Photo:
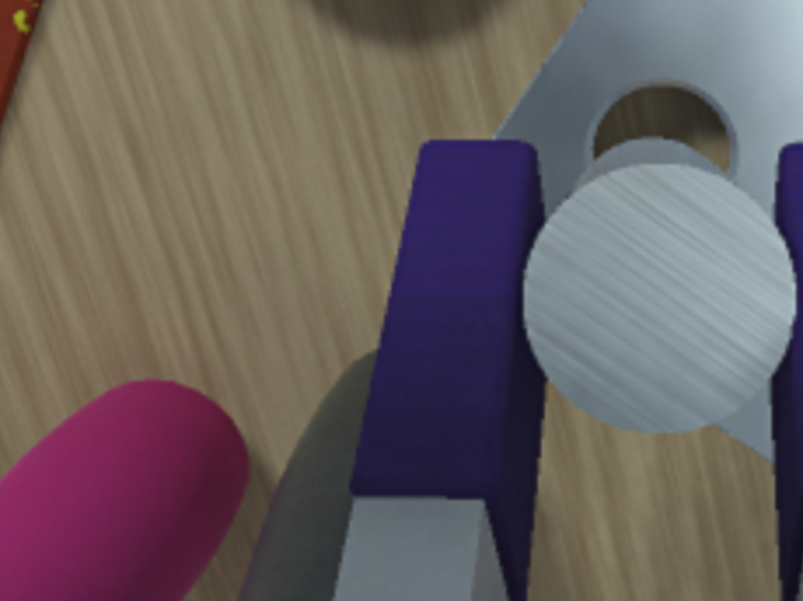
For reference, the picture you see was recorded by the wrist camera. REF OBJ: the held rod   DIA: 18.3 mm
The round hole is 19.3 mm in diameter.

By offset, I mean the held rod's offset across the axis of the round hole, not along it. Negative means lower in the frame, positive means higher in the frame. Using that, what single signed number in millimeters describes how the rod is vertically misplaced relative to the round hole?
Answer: +2 mm
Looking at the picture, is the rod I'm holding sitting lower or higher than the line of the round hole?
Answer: higher
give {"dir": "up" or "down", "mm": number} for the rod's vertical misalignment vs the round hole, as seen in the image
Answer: {"dir": "up", "mm": 2}
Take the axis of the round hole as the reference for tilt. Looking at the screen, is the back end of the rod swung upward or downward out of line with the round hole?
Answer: upward
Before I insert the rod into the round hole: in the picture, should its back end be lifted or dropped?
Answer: Dropped
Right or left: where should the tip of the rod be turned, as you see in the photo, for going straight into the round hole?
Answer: right
